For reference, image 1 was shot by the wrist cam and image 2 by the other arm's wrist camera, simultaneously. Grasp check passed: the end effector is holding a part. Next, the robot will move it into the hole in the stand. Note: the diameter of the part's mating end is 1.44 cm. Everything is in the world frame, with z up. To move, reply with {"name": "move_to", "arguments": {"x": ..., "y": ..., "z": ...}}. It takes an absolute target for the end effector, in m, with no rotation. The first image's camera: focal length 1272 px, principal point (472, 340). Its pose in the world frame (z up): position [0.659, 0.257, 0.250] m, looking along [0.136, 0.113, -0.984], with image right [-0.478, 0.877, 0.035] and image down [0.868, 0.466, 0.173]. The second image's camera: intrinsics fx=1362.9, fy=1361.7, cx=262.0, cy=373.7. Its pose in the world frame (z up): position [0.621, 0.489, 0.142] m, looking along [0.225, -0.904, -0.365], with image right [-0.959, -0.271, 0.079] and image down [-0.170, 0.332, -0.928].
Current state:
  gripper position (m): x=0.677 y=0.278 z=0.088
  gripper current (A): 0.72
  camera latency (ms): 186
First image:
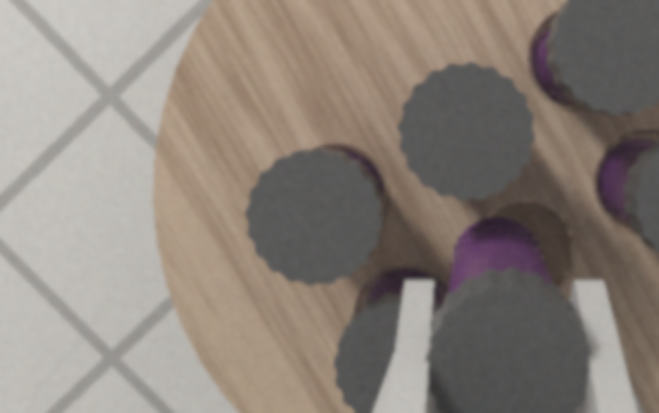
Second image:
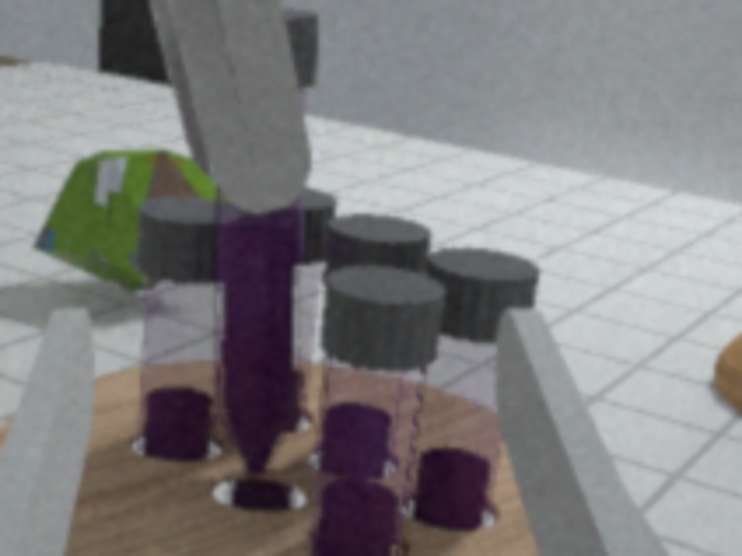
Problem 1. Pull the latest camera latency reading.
186 ms
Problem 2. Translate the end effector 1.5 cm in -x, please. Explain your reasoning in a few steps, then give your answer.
Now at x=0.677 y=0.278 z=0.088
Move by x=-0.015 y=0.000 z=0.000
x: 0.677 - 0.015 = 0.662
y: 0.278 + 0.000 = 0.278
z: 0.088 + 0.000 = 0.088
Final answer: {"name": "move_to", "arguments": {"x": 0.662, "y": 0.278, "z": 0.088}}
